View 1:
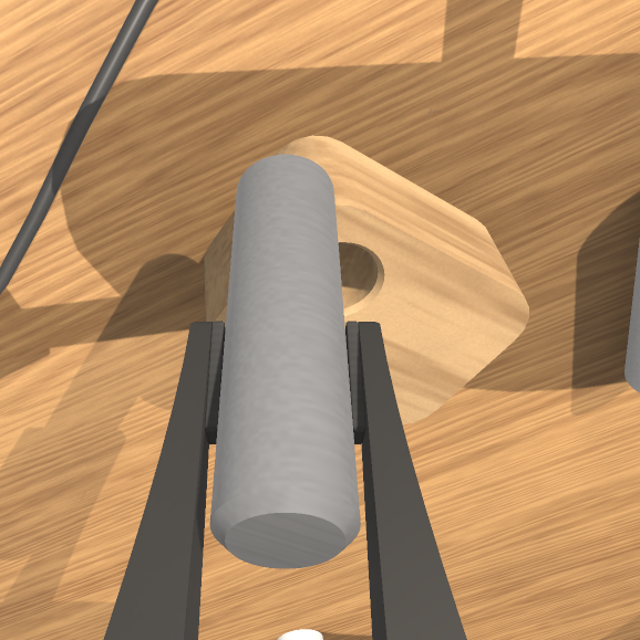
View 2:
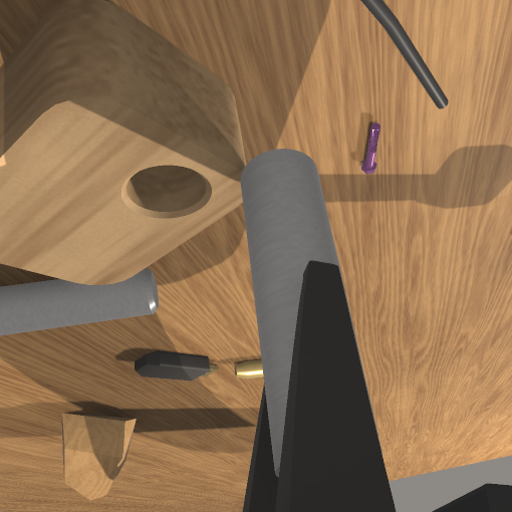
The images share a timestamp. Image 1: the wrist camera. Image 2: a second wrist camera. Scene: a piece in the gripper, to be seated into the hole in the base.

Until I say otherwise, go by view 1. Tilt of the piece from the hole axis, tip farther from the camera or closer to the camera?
closer
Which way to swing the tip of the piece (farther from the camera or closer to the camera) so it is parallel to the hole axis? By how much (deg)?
farther, 3 deg
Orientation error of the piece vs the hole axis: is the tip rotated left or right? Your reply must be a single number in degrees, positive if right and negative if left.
7
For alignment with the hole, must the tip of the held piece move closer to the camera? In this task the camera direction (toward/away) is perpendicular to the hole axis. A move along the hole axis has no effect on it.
no
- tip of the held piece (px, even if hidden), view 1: (285, 189)
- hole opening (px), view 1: (336, 281)
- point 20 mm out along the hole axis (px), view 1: (352, 343)
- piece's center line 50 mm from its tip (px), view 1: (285, 389)
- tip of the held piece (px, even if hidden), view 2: (278, 172)
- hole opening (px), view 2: (167, 193)
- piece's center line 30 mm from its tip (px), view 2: (295, 270)
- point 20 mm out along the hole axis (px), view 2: (173, 262)
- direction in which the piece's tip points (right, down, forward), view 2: [-0.15, -0.83, 0.54]
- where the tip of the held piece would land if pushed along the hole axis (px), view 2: (277, 168)
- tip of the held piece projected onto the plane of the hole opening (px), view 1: (284, 186)
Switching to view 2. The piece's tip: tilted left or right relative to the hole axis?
right
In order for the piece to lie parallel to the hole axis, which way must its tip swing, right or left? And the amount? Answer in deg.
left, 2 deg
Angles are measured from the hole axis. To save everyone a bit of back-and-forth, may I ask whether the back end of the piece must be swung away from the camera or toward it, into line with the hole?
Away
